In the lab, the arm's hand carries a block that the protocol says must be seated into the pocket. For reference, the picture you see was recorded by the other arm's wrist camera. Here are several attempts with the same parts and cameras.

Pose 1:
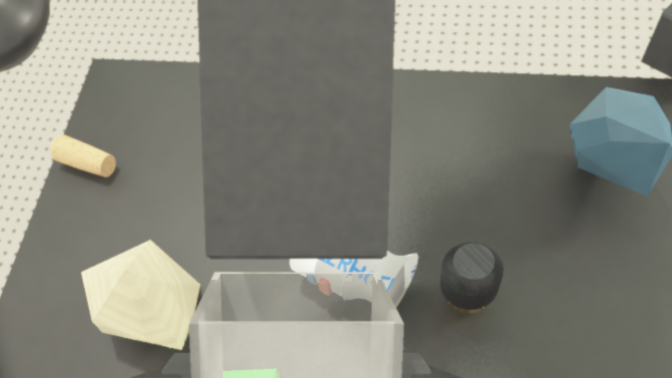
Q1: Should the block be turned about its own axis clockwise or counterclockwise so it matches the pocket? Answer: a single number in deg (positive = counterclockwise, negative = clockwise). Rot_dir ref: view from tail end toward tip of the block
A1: 0

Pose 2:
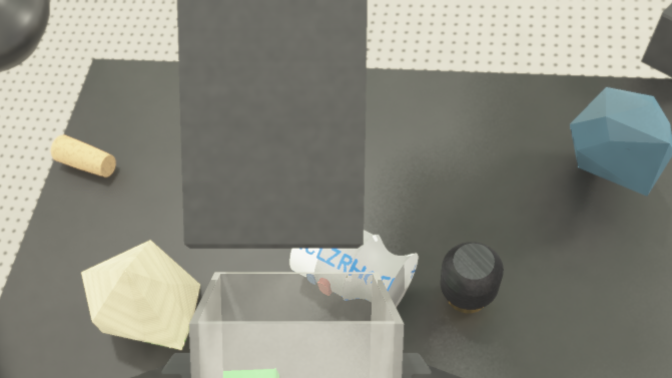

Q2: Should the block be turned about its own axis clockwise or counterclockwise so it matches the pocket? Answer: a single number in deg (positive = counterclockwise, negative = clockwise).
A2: 0

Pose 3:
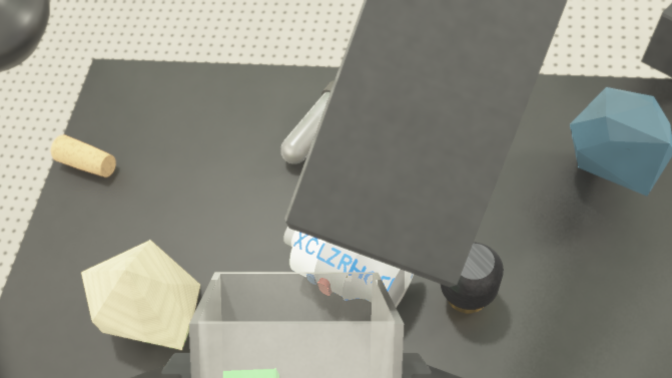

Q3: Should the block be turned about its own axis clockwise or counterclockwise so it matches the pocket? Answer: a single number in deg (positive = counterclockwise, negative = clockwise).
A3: 0

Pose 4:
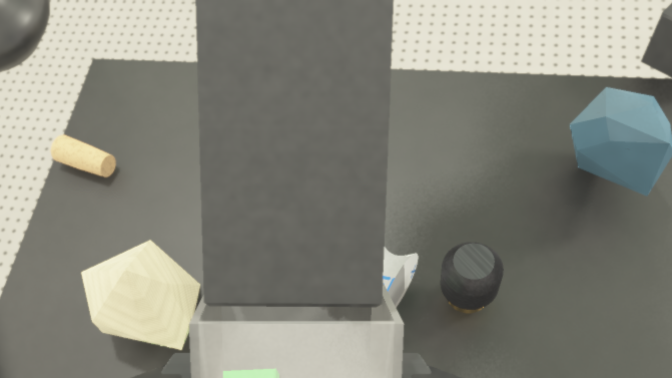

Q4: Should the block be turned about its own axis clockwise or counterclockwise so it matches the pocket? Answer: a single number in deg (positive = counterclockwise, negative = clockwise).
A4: 0

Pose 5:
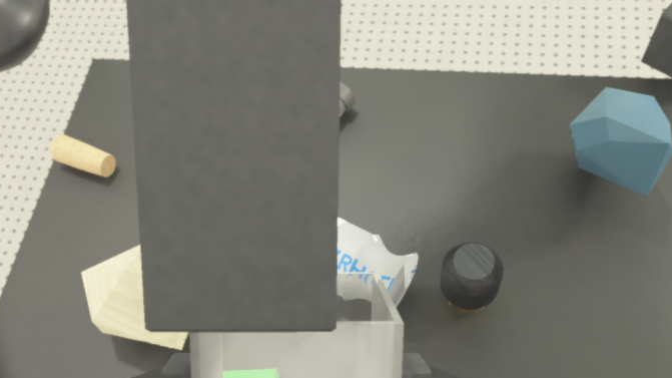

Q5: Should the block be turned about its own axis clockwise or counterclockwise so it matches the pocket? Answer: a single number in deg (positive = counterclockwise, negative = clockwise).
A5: -1

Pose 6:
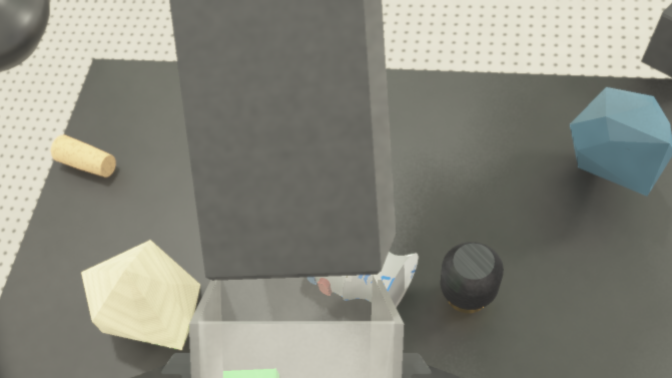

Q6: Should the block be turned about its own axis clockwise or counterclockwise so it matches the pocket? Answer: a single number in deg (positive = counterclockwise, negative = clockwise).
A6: 13

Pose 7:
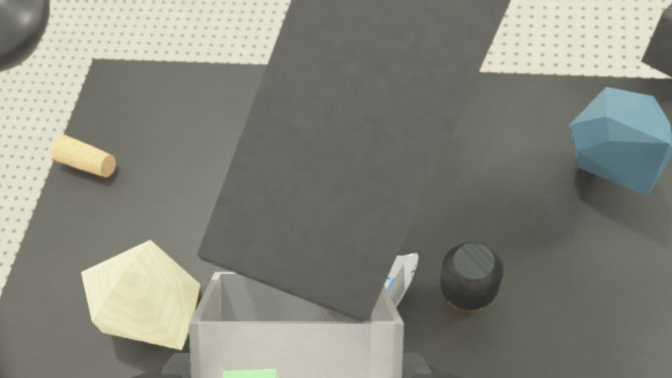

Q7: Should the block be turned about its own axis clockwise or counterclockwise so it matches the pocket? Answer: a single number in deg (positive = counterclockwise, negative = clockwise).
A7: 1
